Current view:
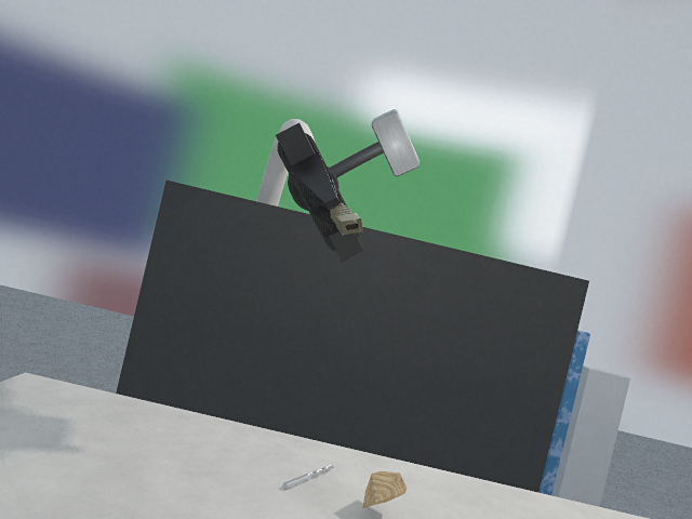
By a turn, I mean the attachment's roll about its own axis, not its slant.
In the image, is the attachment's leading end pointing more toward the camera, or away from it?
toward
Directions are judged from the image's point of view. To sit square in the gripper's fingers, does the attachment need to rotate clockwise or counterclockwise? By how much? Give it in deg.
counterclockwise, 19°
